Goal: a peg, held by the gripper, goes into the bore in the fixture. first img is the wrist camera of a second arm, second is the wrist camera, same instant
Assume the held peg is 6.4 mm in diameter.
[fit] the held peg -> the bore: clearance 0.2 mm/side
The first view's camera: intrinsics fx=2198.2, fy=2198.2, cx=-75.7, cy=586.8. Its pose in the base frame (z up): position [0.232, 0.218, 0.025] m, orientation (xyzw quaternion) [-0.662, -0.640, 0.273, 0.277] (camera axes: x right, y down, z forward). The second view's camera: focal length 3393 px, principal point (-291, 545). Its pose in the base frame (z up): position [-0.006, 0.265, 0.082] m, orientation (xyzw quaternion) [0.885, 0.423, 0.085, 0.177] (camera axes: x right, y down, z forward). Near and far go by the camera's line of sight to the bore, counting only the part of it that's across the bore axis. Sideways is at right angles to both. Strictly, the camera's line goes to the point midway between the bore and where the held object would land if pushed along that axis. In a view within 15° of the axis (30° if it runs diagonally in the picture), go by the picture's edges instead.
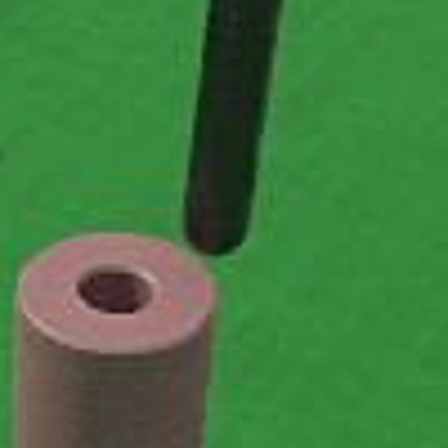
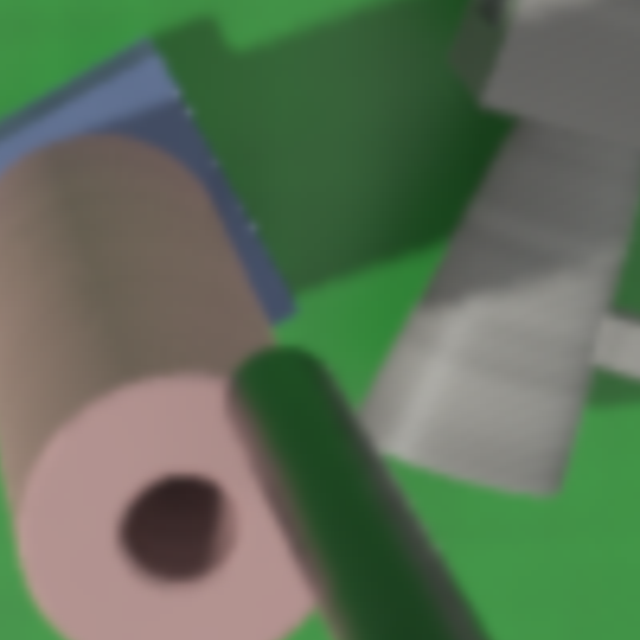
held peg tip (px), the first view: (211, 250)
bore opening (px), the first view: (117, 288)
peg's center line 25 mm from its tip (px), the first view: (244, 7)
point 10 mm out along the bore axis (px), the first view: (123, 197)
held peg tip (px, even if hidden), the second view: (272, 384)
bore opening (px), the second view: (182, 531)
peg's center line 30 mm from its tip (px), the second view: (378, 579)
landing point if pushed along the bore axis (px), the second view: (269, 379)
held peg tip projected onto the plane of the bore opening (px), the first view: (210, 258)

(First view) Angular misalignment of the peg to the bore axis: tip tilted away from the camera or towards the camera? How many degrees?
towards, 1°

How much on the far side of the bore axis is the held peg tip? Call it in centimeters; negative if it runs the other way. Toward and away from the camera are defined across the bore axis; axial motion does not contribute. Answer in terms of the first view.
0.6

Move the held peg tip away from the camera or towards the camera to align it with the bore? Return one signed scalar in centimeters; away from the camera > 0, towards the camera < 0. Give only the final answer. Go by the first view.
-0.6

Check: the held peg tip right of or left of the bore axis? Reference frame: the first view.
right
